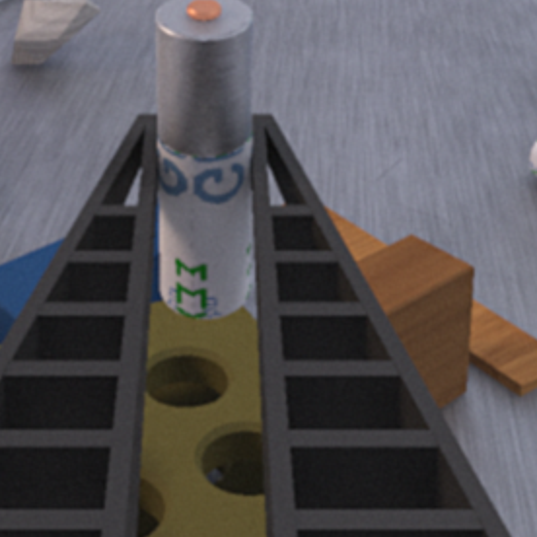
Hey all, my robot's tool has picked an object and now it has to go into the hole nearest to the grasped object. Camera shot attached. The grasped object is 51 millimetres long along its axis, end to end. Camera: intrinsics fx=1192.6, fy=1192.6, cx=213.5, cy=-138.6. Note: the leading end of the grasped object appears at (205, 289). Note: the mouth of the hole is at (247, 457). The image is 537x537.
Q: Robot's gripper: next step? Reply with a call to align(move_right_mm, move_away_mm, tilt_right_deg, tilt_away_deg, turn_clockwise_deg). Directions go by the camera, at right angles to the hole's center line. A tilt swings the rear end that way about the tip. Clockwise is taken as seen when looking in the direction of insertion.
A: align(7.5, 2.0, 1, 9, 0)
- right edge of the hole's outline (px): (294, 458)
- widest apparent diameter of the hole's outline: 93 px
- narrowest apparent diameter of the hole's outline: 65 px
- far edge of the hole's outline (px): (247, 425)
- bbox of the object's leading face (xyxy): [160, 259, 249, 321]
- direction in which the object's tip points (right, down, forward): [0.00, 0.93, 0.36]
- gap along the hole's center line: 32.4 mm
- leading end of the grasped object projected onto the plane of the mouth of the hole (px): (203, 464)
